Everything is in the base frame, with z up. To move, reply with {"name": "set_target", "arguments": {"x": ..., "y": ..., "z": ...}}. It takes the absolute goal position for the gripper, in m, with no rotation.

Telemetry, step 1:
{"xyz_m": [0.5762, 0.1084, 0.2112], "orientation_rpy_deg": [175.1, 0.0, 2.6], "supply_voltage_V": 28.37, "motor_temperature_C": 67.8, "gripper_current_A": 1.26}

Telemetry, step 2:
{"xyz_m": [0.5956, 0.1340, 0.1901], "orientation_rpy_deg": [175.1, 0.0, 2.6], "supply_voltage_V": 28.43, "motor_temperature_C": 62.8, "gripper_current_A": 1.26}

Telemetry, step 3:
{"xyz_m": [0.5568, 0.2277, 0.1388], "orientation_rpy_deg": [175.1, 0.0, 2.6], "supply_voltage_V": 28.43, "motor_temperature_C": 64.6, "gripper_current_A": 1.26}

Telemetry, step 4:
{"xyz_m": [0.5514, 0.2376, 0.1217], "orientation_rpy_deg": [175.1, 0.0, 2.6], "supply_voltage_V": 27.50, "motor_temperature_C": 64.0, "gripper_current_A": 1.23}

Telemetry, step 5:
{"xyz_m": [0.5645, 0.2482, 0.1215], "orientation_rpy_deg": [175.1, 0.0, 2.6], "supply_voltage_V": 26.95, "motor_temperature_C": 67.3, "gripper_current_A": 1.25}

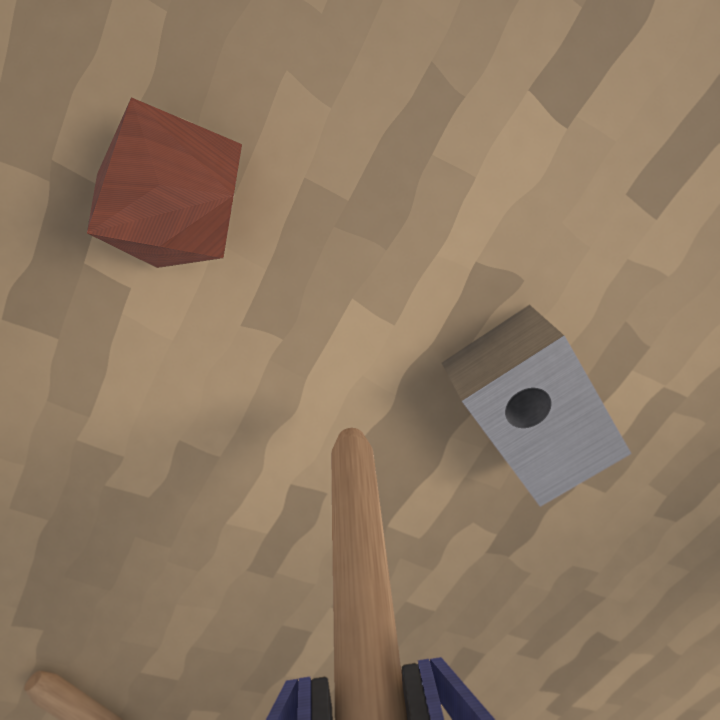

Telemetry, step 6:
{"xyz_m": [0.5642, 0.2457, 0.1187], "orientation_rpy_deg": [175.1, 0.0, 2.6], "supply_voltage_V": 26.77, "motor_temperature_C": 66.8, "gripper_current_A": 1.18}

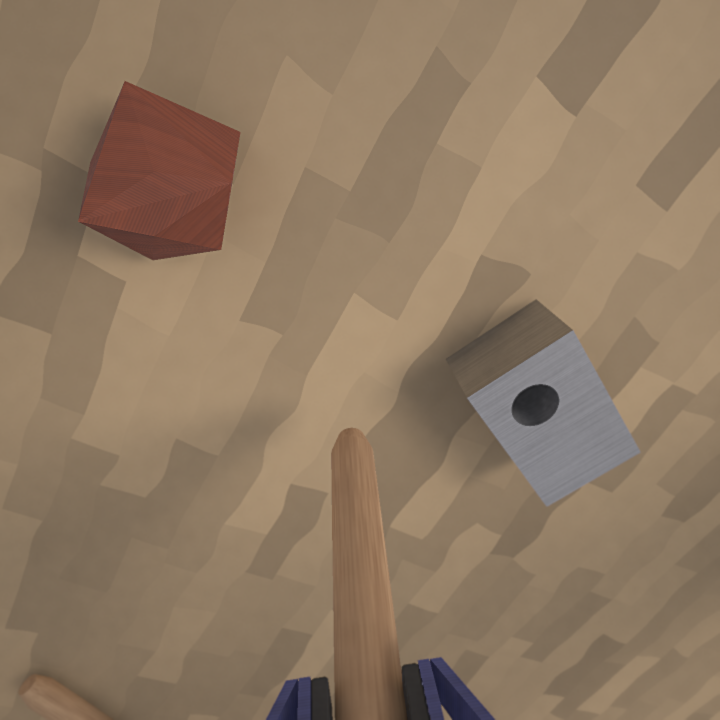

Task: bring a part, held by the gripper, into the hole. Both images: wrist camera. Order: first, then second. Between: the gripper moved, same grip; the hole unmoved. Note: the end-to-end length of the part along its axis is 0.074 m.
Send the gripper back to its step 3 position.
{"name": "set_target", "arguments": {"x": 0.5568, "y": 0.2277, "z": 0.1388}}

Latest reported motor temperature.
66.8 C
